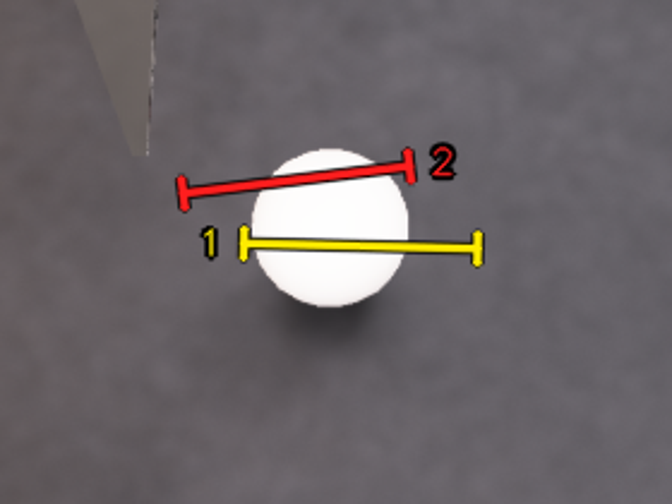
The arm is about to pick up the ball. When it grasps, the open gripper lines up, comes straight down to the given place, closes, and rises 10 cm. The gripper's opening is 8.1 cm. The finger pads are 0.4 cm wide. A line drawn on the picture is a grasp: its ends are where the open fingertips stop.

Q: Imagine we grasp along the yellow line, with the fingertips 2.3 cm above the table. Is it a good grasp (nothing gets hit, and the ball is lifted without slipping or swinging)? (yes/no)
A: yes
